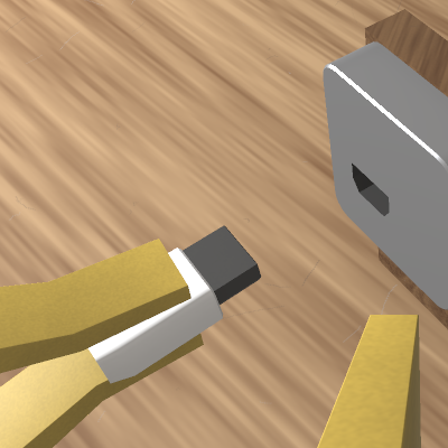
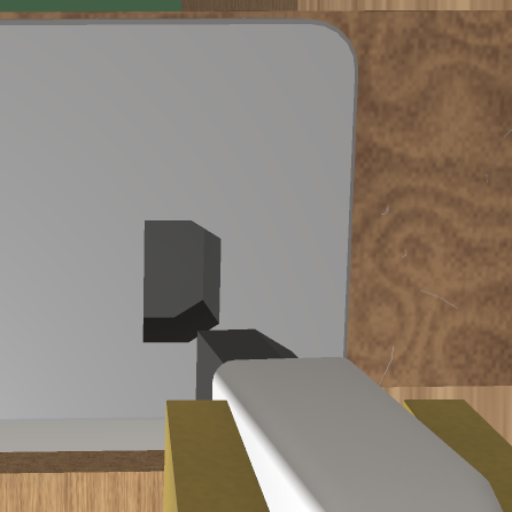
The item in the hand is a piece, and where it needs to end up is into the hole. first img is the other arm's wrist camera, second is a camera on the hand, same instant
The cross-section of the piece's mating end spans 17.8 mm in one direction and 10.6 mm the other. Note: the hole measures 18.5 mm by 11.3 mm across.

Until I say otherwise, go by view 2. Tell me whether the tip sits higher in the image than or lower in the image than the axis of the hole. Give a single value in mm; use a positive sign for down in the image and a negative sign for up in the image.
3.7

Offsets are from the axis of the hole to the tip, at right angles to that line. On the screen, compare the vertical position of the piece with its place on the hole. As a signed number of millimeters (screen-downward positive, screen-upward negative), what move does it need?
-3.7 mm

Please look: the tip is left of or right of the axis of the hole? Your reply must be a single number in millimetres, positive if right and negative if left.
0.1

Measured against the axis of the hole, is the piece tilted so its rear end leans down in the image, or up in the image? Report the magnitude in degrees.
1 degree down

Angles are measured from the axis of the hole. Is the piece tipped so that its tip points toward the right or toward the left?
Its tip points toward the left.

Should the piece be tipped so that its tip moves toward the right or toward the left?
Its tip should move toward the right.
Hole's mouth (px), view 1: (370, 192)
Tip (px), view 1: (244, 255)
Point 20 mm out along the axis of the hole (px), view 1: (316, 224)
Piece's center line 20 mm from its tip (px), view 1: (181, 294)
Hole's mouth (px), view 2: (182, 281)
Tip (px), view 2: (242, 406)
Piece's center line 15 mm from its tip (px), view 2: (284, 462)
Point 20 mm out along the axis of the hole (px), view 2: (206, 319)
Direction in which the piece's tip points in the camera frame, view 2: [-0.09, -0.16, 0.98]
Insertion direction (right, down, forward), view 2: [-0.02, -0.15, 0.99]
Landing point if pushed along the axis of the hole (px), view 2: (182, 306)
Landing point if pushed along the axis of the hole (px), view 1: (363, 185)

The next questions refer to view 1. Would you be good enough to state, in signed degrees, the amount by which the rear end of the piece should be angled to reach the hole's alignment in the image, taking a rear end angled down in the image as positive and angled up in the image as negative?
-2°

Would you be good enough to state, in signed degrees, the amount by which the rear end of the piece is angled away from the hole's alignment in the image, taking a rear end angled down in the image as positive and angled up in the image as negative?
+2°
